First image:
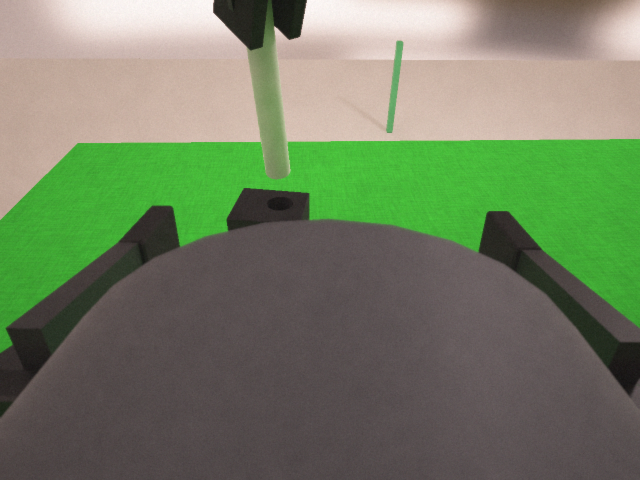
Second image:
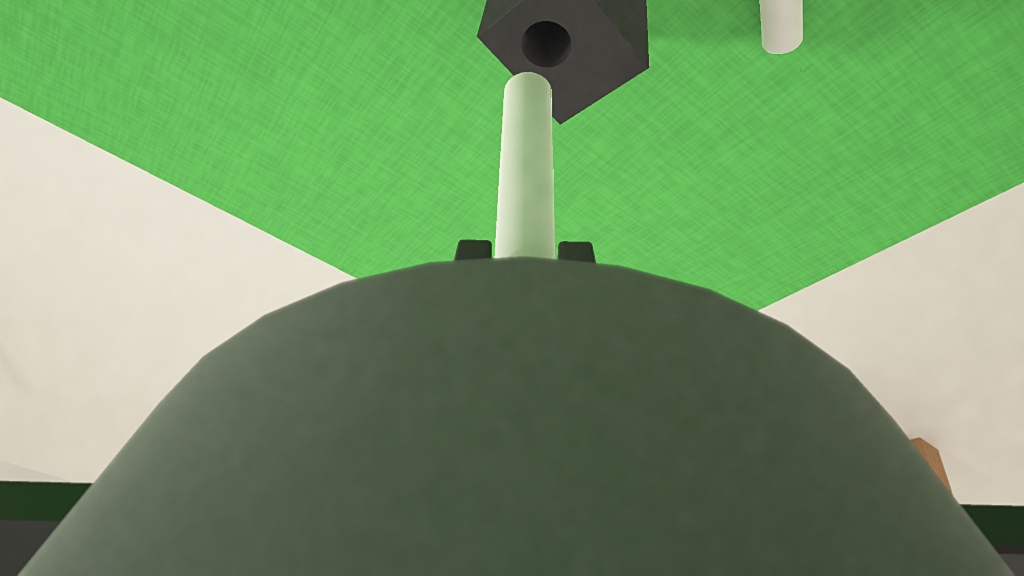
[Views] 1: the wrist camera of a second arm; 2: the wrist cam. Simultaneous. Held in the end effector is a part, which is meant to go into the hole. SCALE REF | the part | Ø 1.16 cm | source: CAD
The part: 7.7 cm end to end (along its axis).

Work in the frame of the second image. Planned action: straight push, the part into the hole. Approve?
No. Swing the part's tail end 5 deg to the left, pivoting on its tip. Shift the part 2.8 mm to the right and 5.2 mm nearer to the camera. Then slide it straight in.
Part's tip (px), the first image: (278, 173)
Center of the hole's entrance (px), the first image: (279, 203)
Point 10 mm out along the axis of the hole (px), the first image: (279, 185)
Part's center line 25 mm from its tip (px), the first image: (271, 123)
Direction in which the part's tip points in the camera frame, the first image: [0.05, 0.78, 0.63]
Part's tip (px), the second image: (527, 90)
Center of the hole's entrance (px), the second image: (546, 44)
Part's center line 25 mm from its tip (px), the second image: (526, 158)
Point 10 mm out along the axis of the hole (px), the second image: (543, 67)
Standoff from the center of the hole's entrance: 12.9 mm
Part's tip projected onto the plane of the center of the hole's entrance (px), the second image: (532, 61)
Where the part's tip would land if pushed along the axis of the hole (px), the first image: (279, 197)
